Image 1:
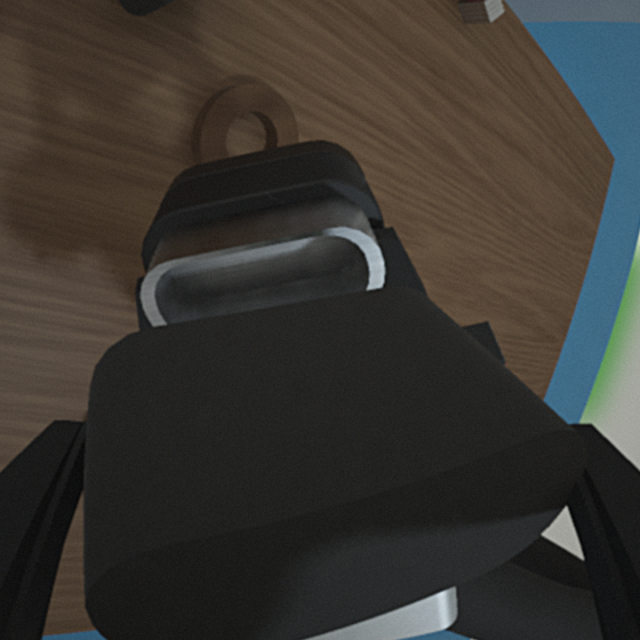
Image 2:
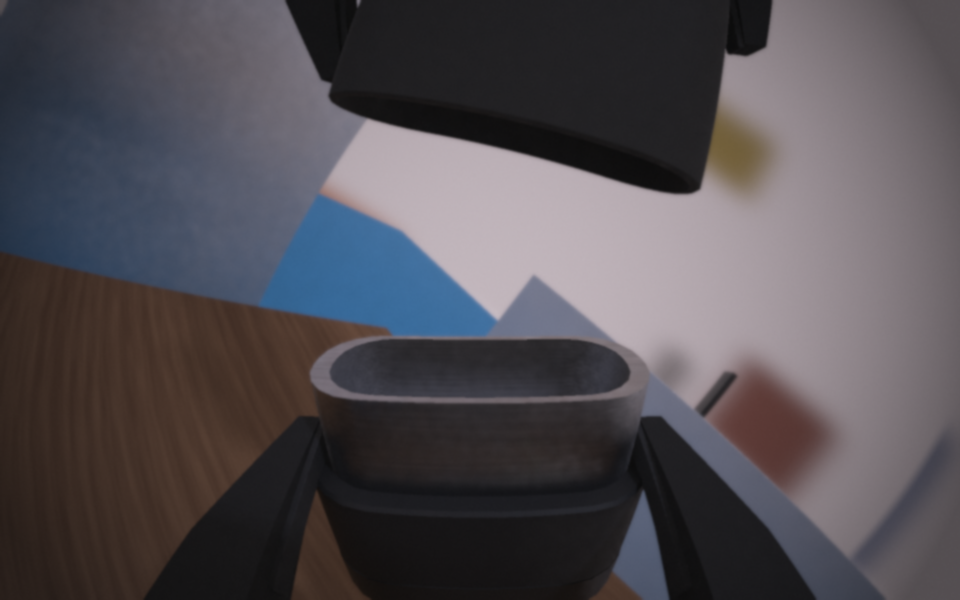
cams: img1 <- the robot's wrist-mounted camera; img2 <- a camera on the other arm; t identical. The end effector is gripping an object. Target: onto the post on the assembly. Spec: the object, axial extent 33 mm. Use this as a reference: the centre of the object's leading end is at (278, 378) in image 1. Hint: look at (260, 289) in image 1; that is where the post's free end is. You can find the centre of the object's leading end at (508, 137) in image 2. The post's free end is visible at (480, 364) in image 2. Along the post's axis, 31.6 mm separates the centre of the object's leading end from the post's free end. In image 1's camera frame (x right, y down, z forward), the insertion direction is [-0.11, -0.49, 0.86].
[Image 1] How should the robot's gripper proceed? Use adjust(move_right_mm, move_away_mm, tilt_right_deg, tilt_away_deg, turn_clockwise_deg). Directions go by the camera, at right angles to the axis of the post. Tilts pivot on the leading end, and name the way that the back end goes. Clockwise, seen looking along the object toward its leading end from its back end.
adjust(-2.9, 4.8, -14, 6, -10)
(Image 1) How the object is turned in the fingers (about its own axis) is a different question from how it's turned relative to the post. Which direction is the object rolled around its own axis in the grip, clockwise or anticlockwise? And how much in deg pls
Anticlockwise, 1.3°
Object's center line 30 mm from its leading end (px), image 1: (359, 544)
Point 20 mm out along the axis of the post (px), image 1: (259, 353)
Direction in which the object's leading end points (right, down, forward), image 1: [-0.34, -0.39, 0.86]
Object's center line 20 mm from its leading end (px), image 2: (542, 16)
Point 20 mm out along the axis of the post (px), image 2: (480, 223)
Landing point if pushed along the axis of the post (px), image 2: (505, 352)
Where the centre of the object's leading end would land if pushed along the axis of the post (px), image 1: (275, 268)
